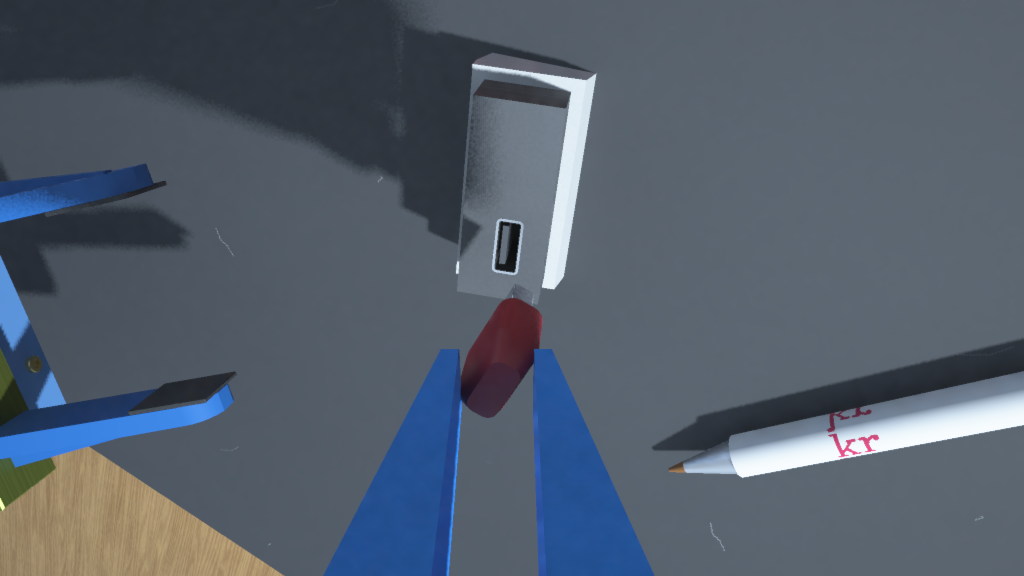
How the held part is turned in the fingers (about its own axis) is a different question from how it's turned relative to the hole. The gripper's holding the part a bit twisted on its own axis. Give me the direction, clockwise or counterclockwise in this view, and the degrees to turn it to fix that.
Counterclockwise, 30°

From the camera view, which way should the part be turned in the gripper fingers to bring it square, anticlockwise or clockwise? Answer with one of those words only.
anticlockwise

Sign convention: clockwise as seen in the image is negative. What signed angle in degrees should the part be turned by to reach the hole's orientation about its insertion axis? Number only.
23

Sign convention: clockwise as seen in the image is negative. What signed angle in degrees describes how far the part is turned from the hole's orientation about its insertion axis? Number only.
-23

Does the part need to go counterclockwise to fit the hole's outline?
Yes

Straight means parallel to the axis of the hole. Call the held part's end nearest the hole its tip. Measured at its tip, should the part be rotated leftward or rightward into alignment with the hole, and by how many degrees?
Rightward, 2°

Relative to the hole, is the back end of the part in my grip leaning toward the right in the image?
Yes

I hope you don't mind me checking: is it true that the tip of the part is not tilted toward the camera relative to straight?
Yes

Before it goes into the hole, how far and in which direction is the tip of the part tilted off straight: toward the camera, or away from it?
5° away from the camera

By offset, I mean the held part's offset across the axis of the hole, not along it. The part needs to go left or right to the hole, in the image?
Left

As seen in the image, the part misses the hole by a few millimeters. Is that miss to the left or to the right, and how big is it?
To the right, 5 mm

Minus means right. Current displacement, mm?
-5 mm

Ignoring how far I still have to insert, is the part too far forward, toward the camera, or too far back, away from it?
It's too far back.

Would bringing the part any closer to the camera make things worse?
No

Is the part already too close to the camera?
No
